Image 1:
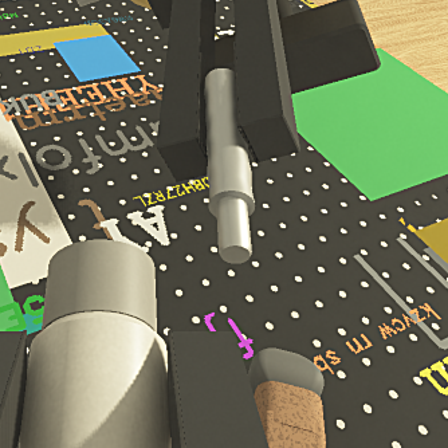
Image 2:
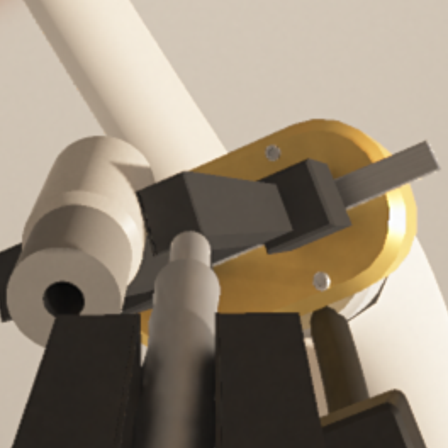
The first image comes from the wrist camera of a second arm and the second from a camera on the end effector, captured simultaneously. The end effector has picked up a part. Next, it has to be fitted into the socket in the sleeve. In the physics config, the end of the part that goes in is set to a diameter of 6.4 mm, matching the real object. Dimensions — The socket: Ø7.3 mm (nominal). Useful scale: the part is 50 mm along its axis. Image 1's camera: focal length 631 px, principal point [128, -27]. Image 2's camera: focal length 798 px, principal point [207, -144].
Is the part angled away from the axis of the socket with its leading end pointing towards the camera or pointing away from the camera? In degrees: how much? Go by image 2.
Away, 5.9°
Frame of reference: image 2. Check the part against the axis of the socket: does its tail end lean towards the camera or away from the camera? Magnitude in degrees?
Towards, 5.9°
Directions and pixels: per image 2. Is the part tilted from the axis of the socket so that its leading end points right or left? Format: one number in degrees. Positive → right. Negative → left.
-0.6
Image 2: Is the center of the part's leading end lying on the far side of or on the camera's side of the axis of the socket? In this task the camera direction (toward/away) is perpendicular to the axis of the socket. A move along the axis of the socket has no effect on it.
Camera's side
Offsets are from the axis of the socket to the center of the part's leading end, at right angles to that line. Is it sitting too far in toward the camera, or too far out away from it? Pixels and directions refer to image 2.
Too far in toward the camera
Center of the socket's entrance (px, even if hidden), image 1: [101, 269]
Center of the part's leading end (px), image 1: [235, 254]
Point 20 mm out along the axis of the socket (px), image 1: [104, 178]
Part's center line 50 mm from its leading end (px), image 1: [222, 81]
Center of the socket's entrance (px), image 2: [63, 300]
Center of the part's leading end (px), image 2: [190, 248]
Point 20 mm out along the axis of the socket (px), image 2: [31, 397]
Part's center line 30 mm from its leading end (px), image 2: [179, 381]
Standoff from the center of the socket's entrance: 4.1 mm
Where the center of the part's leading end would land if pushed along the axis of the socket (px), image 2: [192, 232]
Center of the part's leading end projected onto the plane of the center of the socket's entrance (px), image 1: [238, 275]
